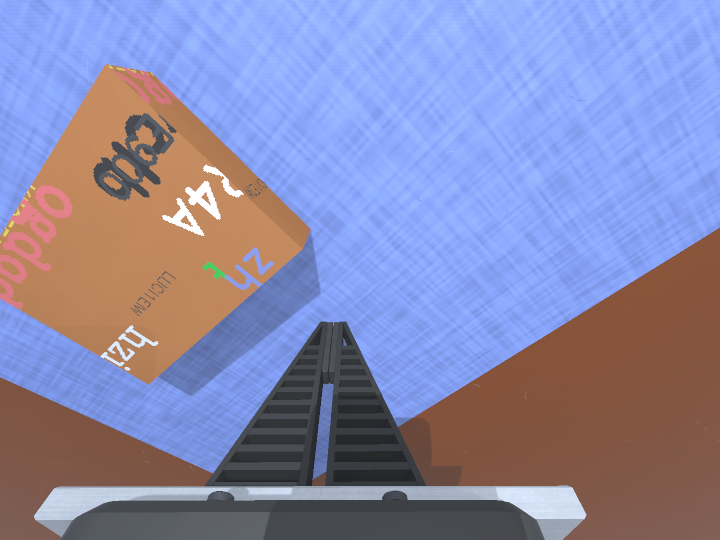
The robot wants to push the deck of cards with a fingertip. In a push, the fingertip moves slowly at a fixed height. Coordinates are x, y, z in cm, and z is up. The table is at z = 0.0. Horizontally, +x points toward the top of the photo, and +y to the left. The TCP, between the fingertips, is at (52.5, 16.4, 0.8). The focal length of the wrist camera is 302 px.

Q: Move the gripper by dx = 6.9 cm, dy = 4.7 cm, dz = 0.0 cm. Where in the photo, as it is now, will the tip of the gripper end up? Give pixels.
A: (159, 138)

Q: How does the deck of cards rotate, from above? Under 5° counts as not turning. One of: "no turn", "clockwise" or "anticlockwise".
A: anticlockwise
